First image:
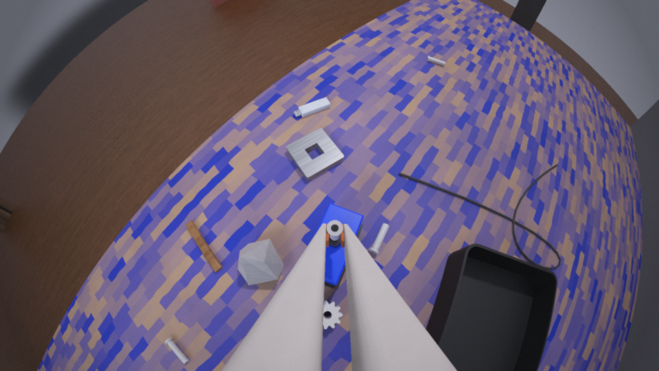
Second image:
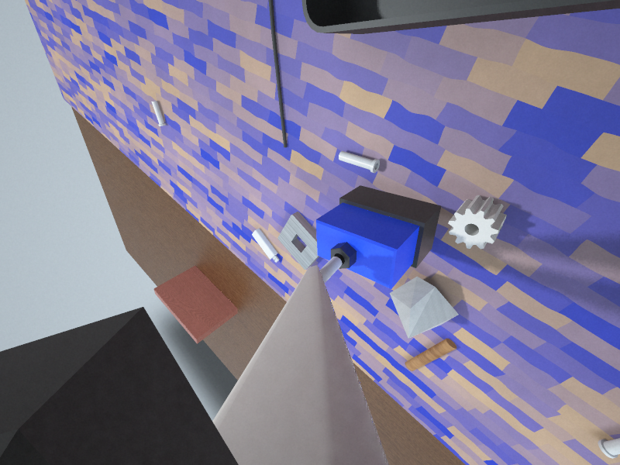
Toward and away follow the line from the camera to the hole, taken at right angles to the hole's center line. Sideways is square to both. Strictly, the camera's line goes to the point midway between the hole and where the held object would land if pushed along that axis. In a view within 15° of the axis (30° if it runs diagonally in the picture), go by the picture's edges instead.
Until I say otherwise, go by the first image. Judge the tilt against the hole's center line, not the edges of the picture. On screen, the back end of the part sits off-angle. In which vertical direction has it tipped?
Down
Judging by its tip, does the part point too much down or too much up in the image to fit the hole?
up
